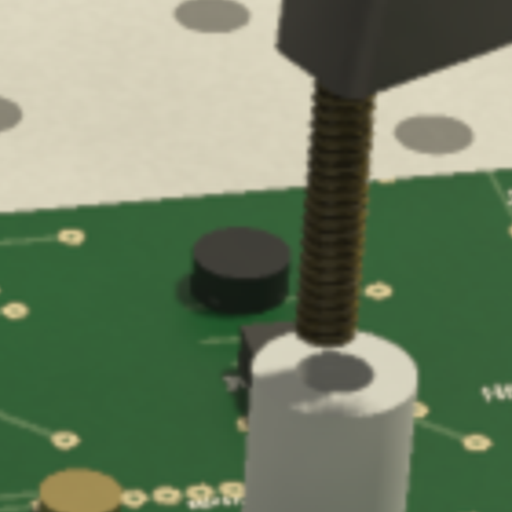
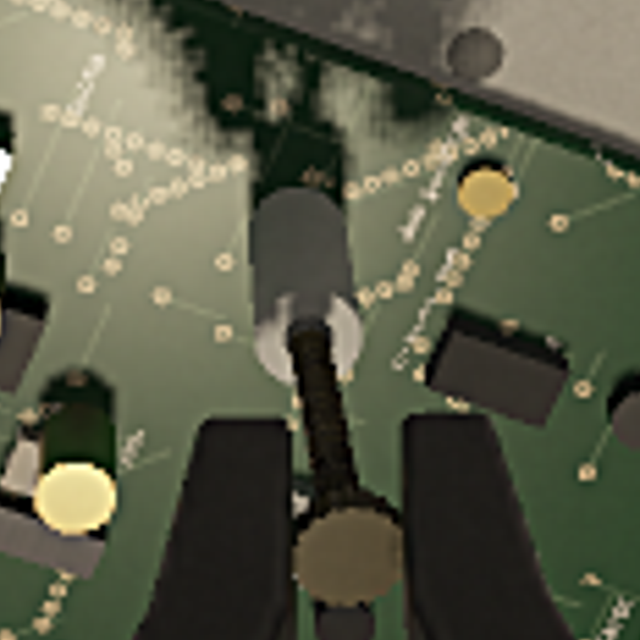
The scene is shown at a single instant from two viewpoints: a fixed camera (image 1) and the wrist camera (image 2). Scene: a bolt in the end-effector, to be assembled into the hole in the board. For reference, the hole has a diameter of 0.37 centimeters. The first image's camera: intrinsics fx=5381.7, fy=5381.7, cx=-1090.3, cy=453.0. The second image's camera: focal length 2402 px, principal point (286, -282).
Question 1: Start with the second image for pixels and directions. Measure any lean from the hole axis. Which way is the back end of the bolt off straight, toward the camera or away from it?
Away from the camera, by 2°.
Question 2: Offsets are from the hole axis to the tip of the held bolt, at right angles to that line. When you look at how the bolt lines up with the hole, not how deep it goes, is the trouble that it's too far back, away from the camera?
No
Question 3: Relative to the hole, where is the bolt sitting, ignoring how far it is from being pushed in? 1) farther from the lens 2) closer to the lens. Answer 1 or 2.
2
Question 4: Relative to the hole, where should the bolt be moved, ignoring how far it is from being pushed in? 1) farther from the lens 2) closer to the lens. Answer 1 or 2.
1
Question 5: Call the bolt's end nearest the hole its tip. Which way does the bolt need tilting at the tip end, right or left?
Right
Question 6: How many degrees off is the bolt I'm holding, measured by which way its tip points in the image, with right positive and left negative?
-3°
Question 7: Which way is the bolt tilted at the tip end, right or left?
Left
